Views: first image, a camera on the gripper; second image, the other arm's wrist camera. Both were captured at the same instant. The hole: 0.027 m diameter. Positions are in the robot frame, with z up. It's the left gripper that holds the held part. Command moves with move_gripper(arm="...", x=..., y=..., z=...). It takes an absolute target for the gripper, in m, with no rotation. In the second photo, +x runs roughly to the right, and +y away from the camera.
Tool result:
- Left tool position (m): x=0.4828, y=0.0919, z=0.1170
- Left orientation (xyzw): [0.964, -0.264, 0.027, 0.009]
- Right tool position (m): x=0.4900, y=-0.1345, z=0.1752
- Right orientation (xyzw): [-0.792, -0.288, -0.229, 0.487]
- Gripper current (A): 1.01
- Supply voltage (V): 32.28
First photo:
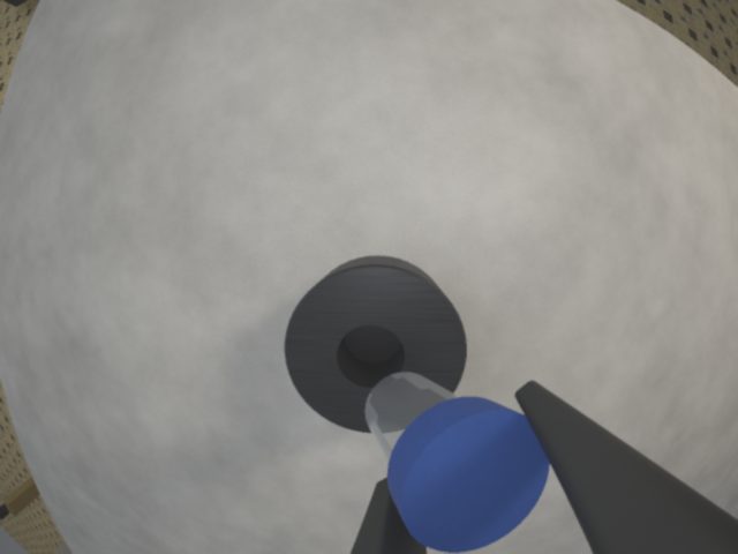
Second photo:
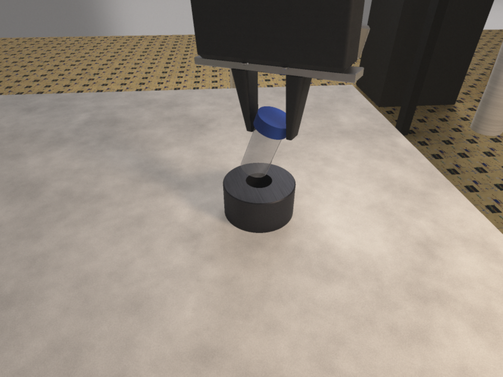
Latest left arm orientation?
[0.964, -0.264, 0.027, 0.009]

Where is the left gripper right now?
x=0.4828, y=0.0919, z=0.1170

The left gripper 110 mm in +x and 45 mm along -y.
move_gripper(arm="left", x=0.5928, y=0.0469, z=0.1170)
